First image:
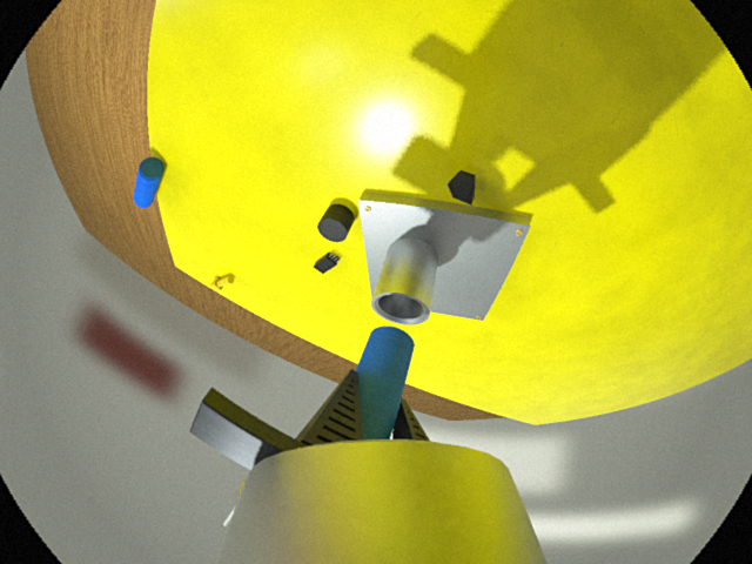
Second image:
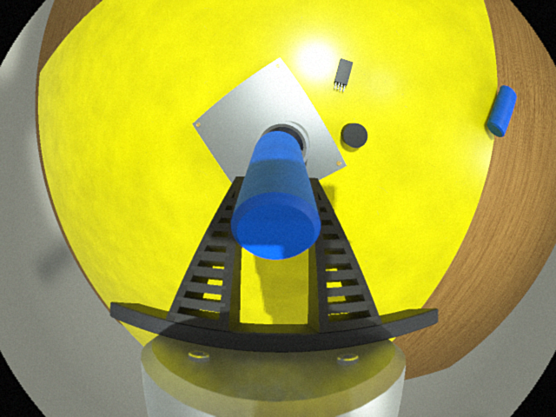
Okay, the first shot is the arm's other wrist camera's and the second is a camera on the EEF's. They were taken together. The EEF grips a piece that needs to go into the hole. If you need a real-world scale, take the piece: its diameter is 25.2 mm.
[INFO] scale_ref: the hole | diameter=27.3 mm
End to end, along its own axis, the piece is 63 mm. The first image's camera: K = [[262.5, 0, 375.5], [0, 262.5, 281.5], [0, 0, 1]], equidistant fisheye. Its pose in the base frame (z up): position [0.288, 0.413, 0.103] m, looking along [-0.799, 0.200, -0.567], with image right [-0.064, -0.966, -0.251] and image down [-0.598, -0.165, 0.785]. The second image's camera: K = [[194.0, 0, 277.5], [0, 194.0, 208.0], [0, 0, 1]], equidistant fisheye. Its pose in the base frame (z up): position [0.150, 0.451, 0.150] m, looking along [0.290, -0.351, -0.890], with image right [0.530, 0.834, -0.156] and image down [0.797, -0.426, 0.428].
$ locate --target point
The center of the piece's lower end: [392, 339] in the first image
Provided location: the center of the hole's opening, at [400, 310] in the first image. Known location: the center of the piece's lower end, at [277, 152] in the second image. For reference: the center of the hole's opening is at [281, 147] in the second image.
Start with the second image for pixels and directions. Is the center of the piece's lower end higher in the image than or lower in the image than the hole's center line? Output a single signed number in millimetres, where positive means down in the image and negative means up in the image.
0.0

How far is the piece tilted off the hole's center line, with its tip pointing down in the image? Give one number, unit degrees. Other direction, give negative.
-11

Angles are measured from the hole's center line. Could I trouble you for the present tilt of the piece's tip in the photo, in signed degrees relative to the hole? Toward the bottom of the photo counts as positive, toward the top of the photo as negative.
-11°
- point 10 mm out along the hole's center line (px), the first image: [396, 325]
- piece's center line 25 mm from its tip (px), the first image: [380, 377]
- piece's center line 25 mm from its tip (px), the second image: [276, 172]
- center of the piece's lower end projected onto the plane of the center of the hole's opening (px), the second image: [282, 147]
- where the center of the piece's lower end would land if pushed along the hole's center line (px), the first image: [399, 310]
